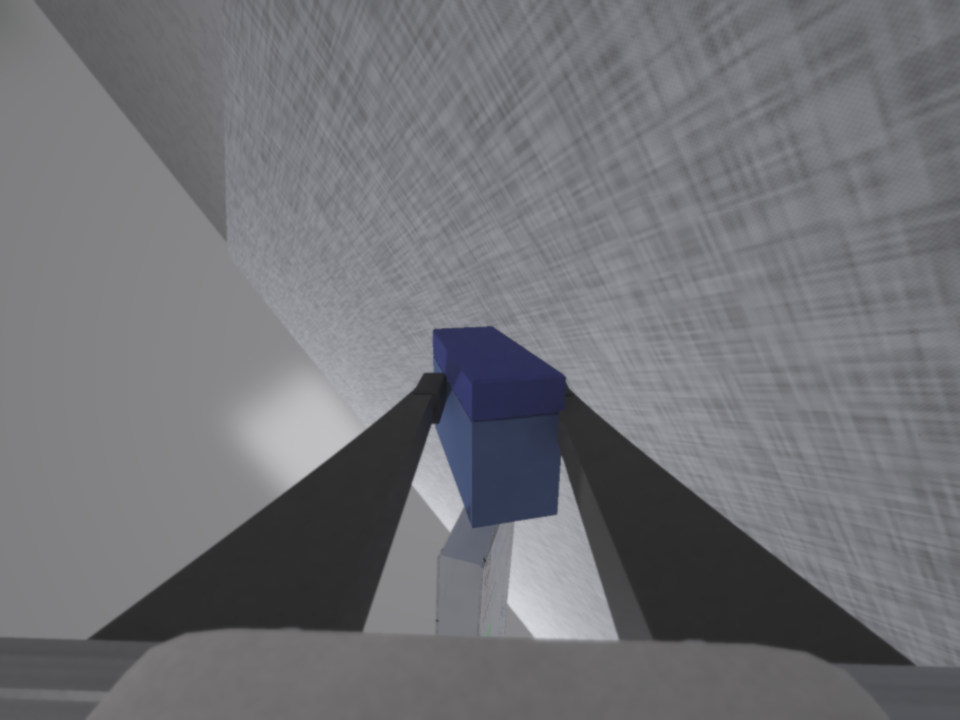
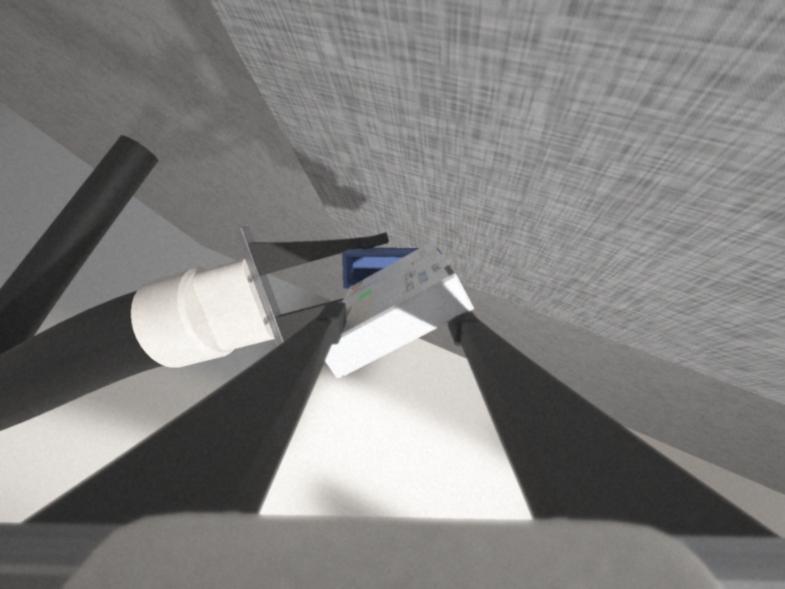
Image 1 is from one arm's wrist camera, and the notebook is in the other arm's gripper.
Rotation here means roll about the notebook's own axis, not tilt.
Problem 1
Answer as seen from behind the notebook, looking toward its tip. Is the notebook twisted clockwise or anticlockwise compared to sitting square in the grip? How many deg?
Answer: Anticlockwise, 30°

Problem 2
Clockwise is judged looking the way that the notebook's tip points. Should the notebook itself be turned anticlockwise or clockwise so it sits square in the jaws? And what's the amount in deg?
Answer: Clockwise, 30°

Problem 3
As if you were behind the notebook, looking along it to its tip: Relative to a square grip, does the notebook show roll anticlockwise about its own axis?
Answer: Yes
